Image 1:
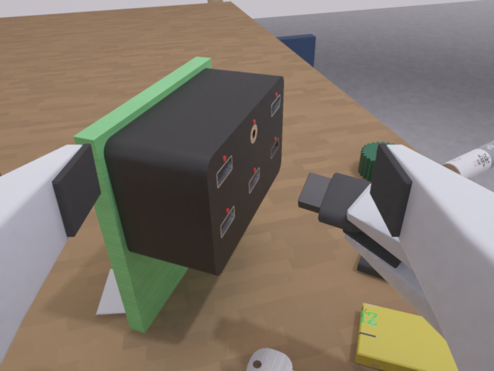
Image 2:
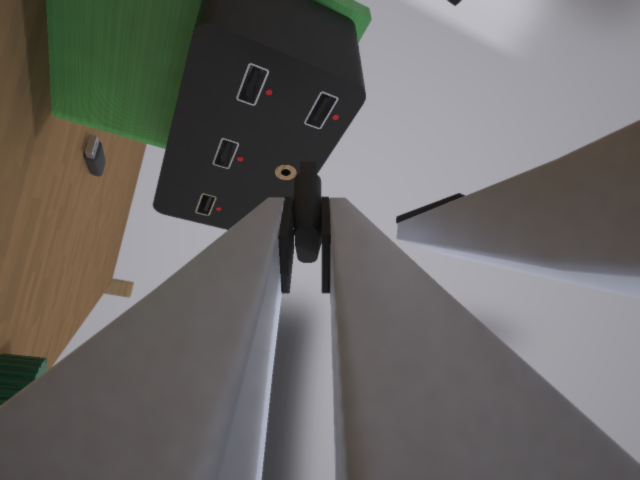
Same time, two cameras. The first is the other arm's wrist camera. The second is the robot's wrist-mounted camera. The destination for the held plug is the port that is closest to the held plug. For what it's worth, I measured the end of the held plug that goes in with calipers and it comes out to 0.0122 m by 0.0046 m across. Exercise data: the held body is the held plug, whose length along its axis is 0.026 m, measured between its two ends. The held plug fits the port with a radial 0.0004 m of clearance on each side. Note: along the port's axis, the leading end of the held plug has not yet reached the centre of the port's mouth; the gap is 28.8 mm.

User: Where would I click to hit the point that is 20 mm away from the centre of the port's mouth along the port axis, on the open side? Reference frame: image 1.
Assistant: (277, 181)
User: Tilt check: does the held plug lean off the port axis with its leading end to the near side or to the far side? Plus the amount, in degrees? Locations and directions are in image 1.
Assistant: far side, 1.2°
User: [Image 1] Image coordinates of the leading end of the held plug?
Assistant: (303, 189)
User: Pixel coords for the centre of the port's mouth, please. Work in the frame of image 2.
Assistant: (320, 111)
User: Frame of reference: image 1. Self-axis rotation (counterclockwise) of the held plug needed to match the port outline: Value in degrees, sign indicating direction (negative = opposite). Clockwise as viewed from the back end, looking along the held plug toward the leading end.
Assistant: -25.4
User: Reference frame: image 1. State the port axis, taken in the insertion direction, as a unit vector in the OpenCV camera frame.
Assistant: [-0.94, -0.18, 0.30]
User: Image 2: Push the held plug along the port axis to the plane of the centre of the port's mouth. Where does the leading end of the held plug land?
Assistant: (307, 114)
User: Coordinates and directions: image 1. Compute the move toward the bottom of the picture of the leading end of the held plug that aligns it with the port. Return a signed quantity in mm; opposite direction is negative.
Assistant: -1.0
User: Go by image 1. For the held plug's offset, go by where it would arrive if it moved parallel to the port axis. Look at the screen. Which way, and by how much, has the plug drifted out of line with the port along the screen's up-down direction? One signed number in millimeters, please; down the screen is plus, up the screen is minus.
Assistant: +1.0 mm
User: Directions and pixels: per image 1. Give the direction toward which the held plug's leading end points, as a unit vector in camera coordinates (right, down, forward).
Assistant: [-0.91, -0.28, 0.32]
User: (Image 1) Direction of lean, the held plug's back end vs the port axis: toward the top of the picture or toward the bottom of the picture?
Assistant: down
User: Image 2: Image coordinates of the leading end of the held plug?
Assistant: (308, 177)
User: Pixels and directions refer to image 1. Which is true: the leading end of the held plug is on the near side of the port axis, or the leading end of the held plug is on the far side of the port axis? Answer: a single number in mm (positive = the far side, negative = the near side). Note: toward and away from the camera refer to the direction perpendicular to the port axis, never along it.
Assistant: 4.5
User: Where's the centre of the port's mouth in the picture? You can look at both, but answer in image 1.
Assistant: (224, 171)
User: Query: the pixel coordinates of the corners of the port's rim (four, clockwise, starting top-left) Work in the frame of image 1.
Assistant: (231, 156), (231, 168), (217, 187), (216, 174)
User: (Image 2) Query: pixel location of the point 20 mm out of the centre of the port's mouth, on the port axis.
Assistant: (322, 153)
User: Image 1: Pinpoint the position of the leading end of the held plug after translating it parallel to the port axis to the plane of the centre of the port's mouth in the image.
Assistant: (228, 175)
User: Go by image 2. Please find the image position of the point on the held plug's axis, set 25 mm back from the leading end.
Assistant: (307, 242)
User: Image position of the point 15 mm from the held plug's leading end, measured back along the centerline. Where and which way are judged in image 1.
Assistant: (345, 201)
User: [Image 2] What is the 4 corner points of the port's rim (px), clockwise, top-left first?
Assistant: (322, 92), (337, 98), (319, 128), (305, 122)
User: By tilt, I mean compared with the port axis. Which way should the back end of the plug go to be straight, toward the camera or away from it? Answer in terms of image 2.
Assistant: Away from the camera, by 5.6°.
